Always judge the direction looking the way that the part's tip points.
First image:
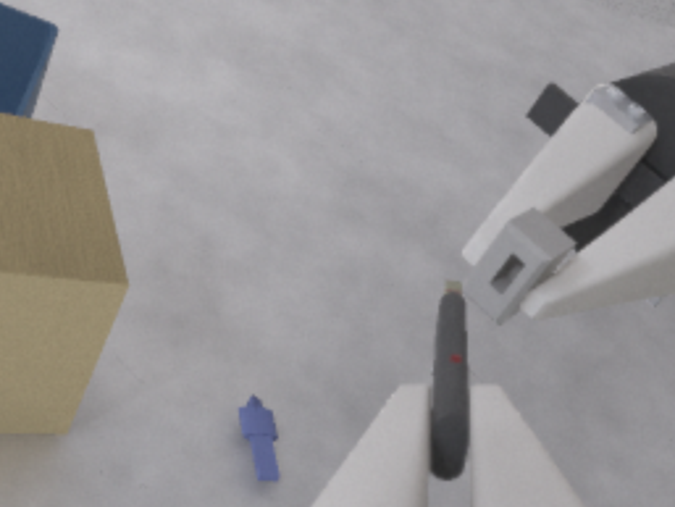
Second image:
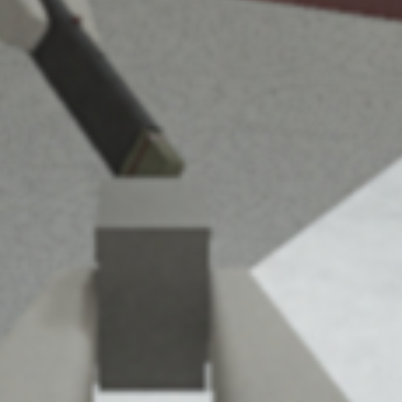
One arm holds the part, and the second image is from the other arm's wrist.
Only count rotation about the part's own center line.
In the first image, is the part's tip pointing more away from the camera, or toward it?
away
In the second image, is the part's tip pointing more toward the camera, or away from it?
toward
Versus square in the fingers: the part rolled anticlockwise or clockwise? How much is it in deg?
clockwise, 8.1°
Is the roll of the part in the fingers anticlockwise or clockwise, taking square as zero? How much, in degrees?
clockwise, 8.1°
